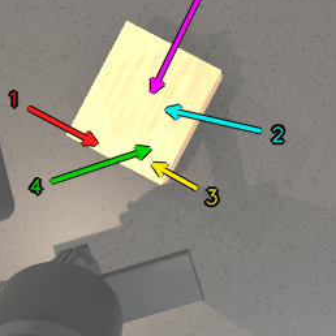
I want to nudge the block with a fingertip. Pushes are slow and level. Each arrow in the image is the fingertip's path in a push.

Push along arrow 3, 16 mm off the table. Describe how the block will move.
It slides, and turns clockwise by about 20° (seen from above).

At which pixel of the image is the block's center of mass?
(148, 105)

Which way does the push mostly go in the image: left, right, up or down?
left

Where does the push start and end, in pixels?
From (195, 187) to (154, 165)
